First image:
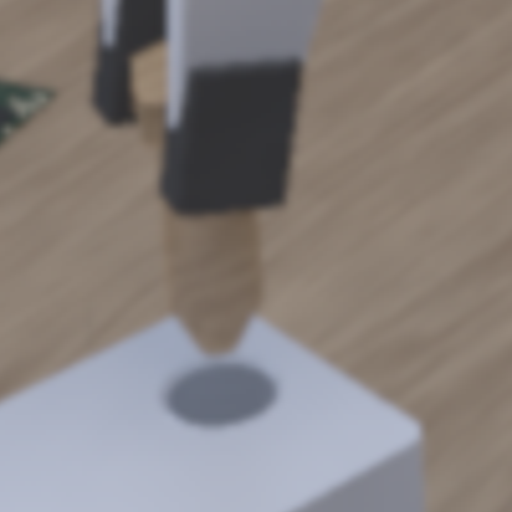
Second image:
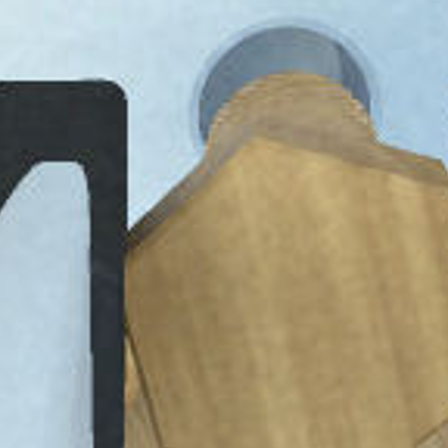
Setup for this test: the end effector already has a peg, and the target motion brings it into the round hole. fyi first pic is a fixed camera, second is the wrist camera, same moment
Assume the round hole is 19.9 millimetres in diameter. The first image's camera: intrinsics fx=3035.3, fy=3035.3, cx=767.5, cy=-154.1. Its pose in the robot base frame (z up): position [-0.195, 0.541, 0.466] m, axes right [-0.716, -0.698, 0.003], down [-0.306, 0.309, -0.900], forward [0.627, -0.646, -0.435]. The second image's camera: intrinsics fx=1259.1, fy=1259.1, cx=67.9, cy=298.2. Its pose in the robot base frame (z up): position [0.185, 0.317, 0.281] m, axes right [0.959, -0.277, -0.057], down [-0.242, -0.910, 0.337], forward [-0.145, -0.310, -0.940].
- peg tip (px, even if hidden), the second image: (289, 135)
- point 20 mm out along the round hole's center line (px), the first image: (213, 298)
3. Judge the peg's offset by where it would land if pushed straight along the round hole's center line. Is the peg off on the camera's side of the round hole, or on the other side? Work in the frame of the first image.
the camera's side
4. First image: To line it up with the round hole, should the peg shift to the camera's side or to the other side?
the other side
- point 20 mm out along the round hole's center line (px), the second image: (305, 155)
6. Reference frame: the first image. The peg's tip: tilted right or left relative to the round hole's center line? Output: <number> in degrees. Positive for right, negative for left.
-1
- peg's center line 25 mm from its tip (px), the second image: (292, 193)
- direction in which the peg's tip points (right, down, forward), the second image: [0.15, -0.33, 0.93]
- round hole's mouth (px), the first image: (221, 389)
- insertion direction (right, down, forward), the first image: [0.00, 0.90, 0.44]
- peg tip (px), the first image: (218, 341)
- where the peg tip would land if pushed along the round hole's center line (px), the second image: (278, 115)
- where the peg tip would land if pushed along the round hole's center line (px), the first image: (222, 392)
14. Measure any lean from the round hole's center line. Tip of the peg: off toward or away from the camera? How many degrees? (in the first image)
Away, 5°
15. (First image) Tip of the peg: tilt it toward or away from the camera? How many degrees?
Toward, 5°
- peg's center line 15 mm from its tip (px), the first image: (213, 275)
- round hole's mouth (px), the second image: (285, 115)
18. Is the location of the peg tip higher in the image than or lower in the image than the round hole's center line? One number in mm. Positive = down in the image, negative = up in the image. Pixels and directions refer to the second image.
0
